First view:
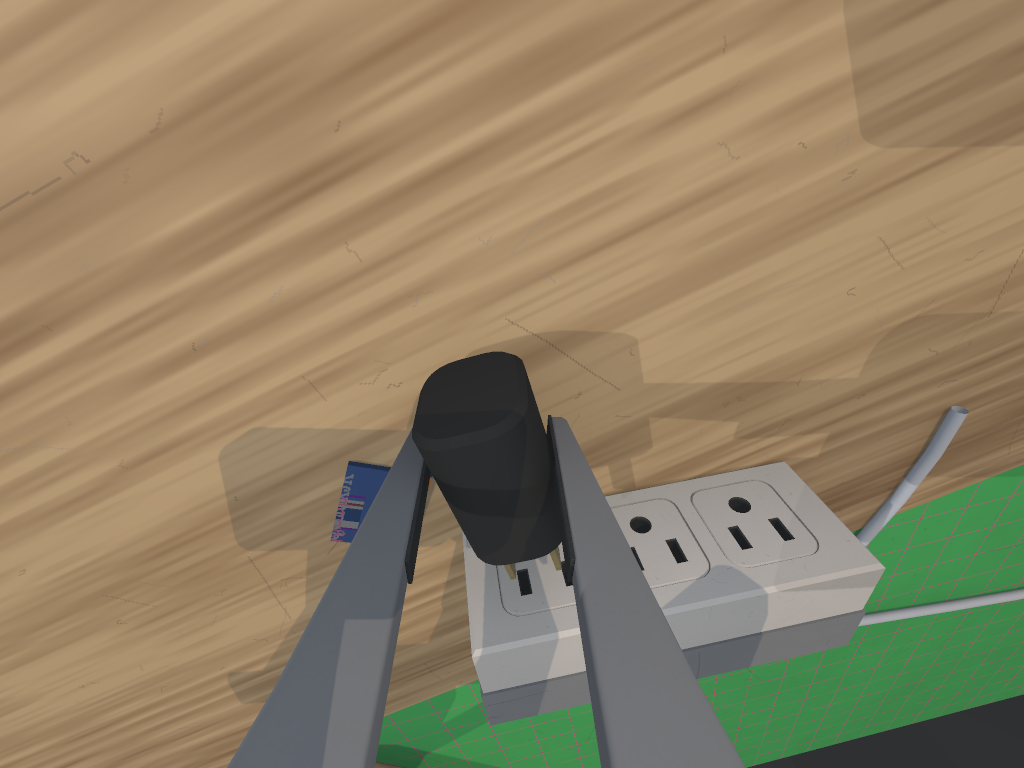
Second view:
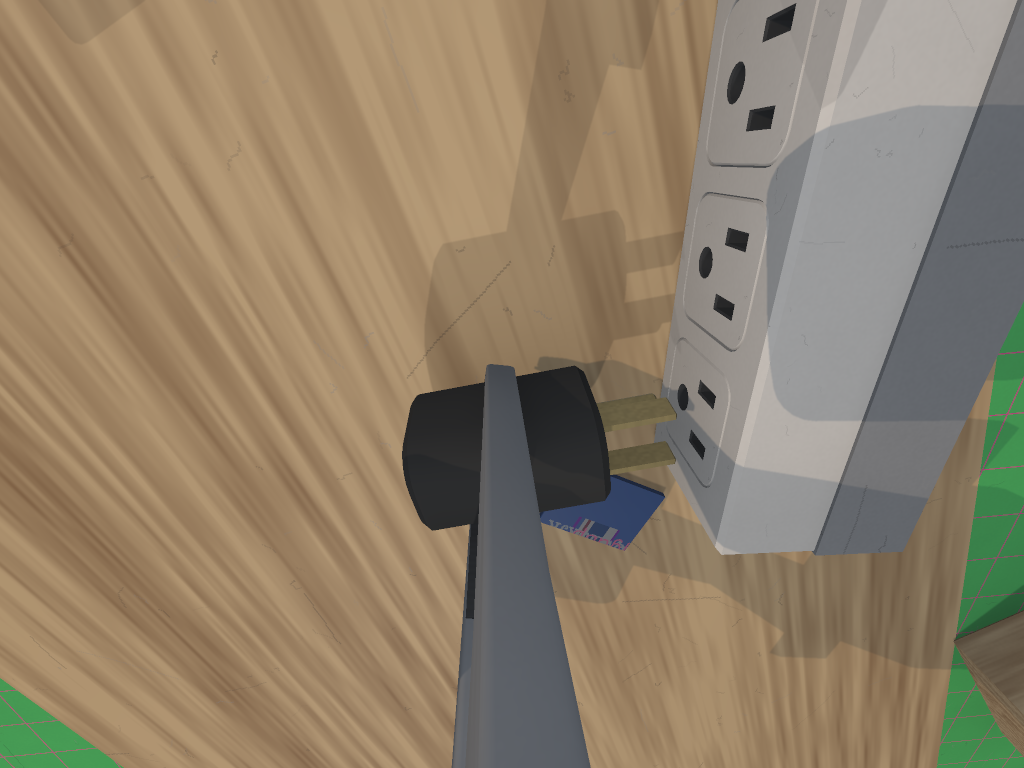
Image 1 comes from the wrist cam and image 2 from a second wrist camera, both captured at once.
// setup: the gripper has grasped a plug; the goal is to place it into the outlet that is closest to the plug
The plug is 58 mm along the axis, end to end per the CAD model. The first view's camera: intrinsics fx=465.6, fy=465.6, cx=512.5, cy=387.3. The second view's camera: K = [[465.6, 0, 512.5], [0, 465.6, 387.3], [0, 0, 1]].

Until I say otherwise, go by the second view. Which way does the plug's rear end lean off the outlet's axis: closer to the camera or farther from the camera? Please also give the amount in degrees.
5 deg farther

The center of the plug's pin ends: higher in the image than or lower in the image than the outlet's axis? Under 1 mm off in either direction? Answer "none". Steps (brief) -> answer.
Leading end at (664,416), outlet at (692,408)
Gap along the axis ≈ 6.3 mm
Pushed straight in, it lands at (690,416)
Its miss has a component of 7.0 px down in the image
Scale that way ≈ 4.34 px/mm
Offset = 7.0 / 4.34 = 1.6 mm
So: Lower

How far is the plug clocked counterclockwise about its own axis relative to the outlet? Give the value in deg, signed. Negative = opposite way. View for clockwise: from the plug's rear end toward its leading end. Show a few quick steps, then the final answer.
Across its leading end, its midline runs from (663,440) to (664,391)
Matched to the outlet, that would run from (665,442) to (662,389)
So it's rolled about 7° clockwise
So: -7

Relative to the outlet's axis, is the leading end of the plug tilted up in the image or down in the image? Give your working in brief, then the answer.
Leading end at (664,416)
50 mm back along its center line: (452,454)
If it were straight, that would be at (447,424)
The difference has a component of 31.6 px down in the image
At about 4.34 px/mm, that's 31.6 / 4.34 = 7.3 mm
Its rear end leans asin(7.3 / 50) = 8° that way, so its leading end points up in the image
So: Up

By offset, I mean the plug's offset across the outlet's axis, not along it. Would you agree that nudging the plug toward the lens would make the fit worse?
No
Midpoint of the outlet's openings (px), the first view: (542,561)
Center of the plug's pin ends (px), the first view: (534,549)
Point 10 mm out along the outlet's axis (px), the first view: (540,539)
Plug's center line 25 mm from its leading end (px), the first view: (510,491)
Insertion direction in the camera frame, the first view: [0.11, 0.82, 0.56]
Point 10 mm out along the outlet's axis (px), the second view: (649,410)
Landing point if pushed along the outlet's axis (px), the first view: (536,562)
